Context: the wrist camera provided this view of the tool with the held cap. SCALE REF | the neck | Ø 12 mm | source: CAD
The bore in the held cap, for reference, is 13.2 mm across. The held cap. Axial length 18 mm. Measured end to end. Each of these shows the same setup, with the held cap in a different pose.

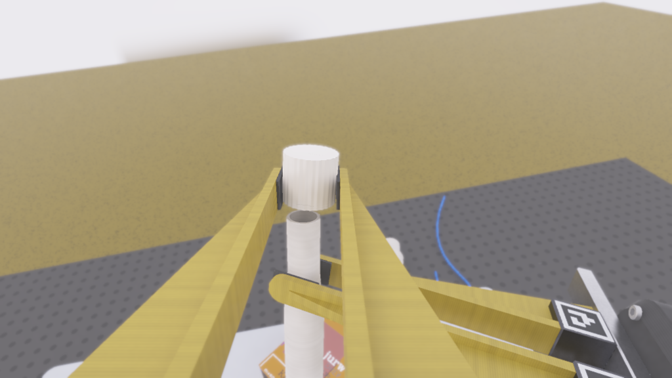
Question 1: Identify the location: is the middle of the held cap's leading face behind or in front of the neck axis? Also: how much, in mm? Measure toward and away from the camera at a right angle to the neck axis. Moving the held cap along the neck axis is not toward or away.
3.8 mm behind
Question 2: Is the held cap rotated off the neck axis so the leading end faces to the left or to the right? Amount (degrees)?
3° left
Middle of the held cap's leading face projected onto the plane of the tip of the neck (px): (308, 211)
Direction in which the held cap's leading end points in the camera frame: [-0.07, 0.93, 0.37]

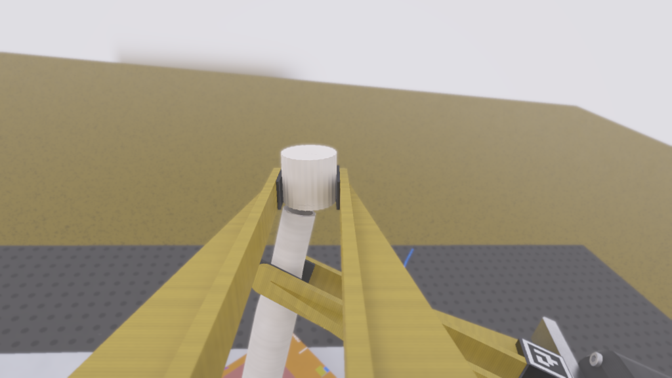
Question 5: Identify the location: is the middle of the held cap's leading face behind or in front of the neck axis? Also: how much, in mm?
1.0 mm behind
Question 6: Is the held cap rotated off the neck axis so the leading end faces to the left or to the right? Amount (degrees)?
13° right
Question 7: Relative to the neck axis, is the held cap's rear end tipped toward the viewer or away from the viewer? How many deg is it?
7° toward
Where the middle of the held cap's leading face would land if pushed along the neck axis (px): (307, 211)
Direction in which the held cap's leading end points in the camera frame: [-0.01, 0.93, 0.37]

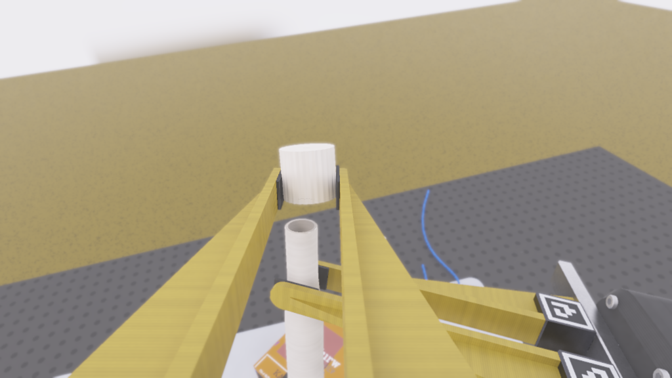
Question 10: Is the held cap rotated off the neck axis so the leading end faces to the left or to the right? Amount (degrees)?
3° right
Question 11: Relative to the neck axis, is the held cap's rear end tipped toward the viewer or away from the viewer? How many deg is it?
8° away
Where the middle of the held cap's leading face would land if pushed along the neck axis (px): (311, 225)
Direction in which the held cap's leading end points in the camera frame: [0.05, 0.97, 0.24]

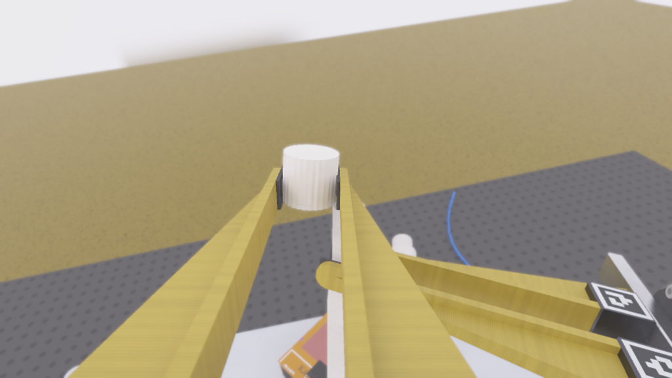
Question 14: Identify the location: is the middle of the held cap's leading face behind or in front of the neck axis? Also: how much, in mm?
2.3 mm in front
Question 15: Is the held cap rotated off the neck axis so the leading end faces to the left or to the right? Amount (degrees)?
4° left
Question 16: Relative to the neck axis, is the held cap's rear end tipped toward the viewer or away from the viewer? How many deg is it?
0°
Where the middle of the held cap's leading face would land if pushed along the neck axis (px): (309, 208)
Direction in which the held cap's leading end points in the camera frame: [-0.08, 0.93, 0.36]

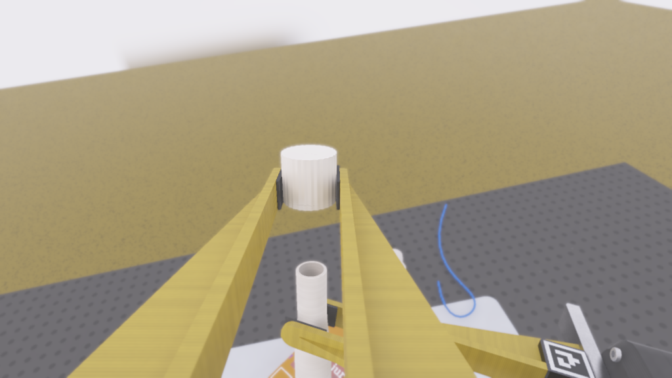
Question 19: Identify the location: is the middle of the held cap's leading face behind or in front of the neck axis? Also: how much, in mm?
0.0 mm
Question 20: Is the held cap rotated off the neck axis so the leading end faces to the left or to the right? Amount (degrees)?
0°
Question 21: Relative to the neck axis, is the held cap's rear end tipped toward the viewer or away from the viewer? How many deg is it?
0°
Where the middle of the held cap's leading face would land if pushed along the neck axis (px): (311, 269)
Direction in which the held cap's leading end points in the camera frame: [-0.01, 0.93, 0.37]

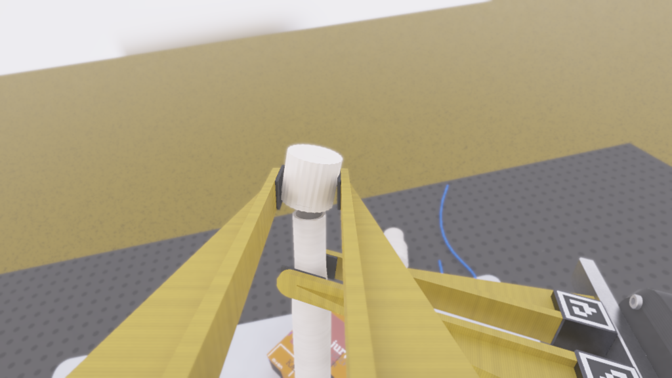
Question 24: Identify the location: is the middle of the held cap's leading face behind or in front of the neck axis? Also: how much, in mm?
1.5 mm behind
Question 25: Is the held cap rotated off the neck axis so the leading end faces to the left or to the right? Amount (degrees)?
11° left
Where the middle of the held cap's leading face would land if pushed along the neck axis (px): (307, 211)
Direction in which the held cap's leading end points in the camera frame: [-0.19, 0.90, 0.38]

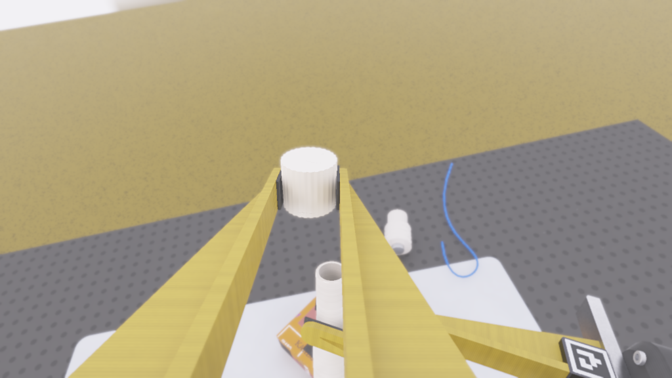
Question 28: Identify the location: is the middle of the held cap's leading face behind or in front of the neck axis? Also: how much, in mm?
9.5 mm behind
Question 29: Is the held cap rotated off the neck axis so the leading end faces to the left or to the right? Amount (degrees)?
1° left
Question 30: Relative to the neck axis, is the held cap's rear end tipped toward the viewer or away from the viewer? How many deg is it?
2° toward
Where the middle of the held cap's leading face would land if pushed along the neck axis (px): (311, 255)
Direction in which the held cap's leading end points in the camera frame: [-0.02, 0.86, 0.52]

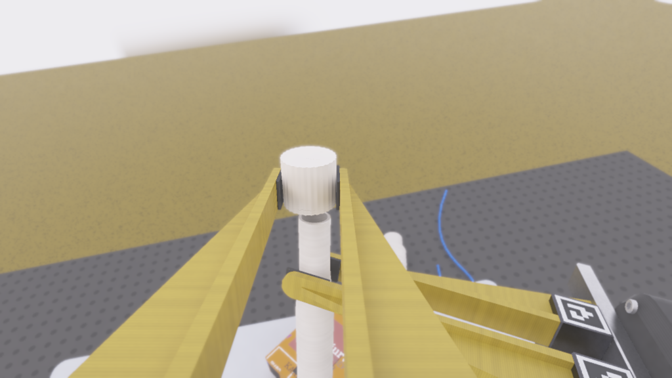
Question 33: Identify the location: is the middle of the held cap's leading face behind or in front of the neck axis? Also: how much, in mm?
0.8 mm in front
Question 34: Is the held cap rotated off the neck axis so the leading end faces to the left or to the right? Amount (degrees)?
1° right
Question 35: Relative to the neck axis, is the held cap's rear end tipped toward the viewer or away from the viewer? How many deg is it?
5° toward
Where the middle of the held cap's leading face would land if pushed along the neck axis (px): (310, 217)
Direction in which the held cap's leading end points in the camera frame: [0.00, 0.89, 0.46]
